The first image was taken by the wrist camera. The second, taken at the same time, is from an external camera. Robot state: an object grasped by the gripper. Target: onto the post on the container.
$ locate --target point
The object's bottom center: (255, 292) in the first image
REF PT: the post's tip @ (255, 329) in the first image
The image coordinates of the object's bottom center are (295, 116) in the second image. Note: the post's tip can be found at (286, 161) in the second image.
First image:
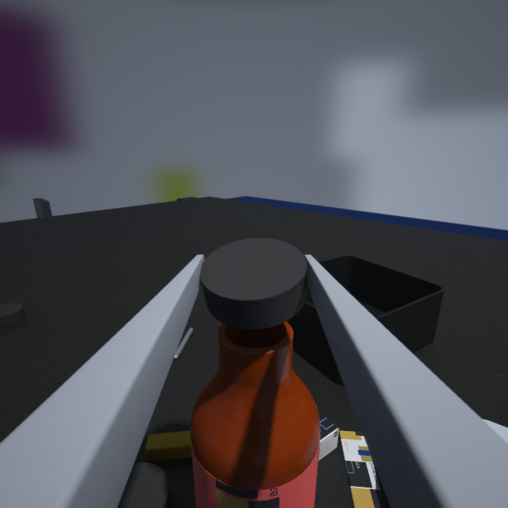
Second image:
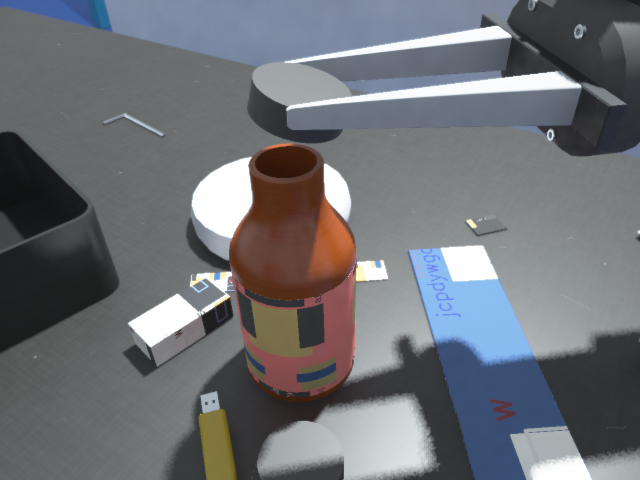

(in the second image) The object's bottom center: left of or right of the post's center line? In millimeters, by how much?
right, 5.0 mm

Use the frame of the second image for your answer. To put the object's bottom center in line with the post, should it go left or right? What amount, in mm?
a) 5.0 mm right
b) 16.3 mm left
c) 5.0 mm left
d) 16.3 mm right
c

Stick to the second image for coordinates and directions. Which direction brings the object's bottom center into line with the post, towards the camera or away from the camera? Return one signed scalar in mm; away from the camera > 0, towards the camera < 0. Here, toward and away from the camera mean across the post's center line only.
-0.6

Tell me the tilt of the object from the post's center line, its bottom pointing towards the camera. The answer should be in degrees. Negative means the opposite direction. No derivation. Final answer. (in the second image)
-4
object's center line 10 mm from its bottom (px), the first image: (253, 271)
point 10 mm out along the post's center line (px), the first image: (255, 307)
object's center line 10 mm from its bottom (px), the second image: (301, 92)
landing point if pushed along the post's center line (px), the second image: (298, 159)
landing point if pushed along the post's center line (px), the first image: (255, 336)

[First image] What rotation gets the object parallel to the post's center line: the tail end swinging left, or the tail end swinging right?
right

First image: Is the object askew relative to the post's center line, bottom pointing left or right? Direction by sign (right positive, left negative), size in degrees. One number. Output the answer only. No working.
5

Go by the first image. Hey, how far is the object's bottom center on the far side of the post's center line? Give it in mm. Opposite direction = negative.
-5.0
